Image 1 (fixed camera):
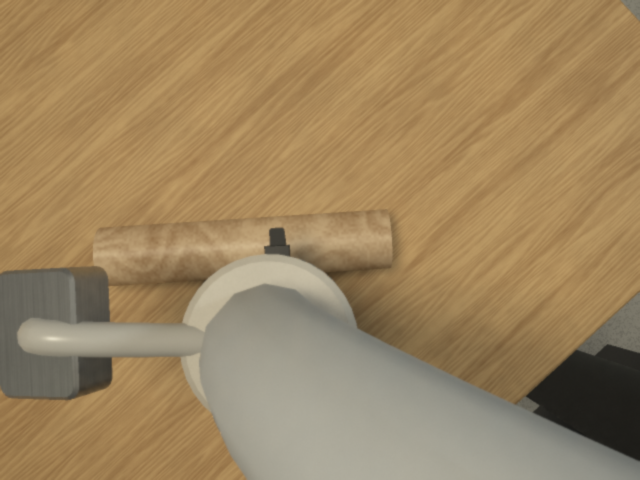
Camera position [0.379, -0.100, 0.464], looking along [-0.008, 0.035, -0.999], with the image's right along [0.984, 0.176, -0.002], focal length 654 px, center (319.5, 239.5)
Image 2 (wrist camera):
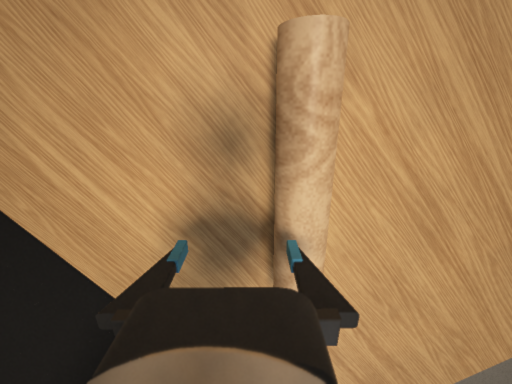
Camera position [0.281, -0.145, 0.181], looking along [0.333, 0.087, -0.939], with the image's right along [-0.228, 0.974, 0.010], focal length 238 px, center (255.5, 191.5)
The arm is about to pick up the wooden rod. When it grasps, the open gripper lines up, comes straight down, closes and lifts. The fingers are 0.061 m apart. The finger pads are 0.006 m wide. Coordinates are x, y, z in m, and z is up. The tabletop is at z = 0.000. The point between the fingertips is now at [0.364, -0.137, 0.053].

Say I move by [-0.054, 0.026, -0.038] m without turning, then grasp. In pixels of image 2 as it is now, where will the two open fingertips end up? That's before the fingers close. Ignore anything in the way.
[248, 158] and [335, 158]

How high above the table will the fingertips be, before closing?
0.016 m

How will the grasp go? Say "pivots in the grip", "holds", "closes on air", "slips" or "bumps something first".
holds

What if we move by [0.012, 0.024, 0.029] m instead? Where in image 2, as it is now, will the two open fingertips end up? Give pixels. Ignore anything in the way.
[215, 304] and [330, 304]

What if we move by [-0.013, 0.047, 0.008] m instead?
[267, 250] and [370, 250]

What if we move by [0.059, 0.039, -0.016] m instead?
[233, 307] and [311, 307]

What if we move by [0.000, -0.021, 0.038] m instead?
[122, 282] and [254, 282]

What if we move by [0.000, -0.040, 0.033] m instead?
[86, 268] and [214, 267]

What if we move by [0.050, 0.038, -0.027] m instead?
[234, 287] and [310, 287]
